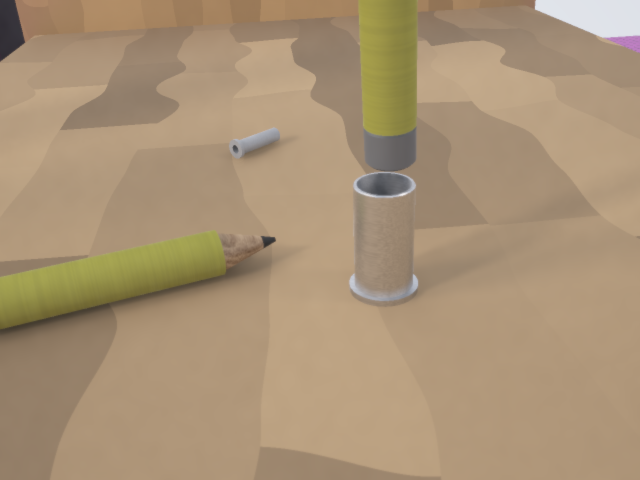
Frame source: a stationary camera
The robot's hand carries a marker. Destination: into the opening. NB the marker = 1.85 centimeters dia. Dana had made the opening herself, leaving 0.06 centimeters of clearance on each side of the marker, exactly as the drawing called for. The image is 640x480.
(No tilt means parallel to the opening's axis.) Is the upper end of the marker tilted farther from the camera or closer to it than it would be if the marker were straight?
closer
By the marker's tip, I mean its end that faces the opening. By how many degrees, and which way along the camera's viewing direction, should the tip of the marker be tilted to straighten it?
6° toward the camera
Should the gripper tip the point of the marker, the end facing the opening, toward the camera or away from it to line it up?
Toward the camera
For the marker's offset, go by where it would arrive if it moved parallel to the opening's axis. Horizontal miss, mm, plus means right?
2.2 mm
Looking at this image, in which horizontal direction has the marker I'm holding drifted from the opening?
To the right.
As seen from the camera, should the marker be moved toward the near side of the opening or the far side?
near
